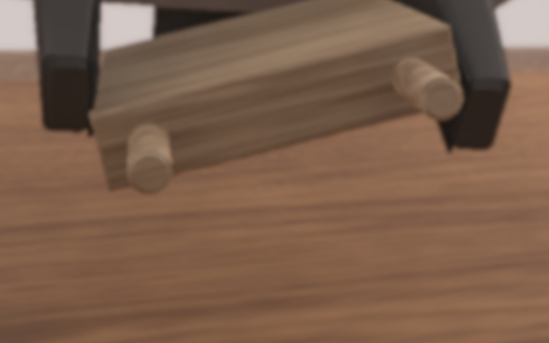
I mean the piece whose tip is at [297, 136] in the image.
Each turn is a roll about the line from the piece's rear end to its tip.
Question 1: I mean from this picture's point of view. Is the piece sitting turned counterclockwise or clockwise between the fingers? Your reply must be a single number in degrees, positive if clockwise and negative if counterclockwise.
-17.0

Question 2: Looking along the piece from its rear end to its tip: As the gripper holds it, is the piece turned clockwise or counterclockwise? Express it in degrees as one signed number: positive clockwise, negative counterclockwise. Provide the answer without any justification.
17.0

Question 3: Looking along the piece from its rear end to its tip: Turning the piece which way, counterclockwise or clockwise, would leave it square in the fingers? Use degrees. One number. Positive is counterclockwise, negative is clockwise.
17.0
